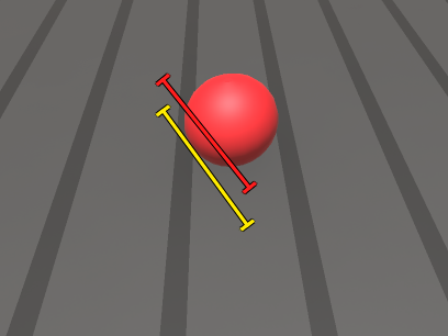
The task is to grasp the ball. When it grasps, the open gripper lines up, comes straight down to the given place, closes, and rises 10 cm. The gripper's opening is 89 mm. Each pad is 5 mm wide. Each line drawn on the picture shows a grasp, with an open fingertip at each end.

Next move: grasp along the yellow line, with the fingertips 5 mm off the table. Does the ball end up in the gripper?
No
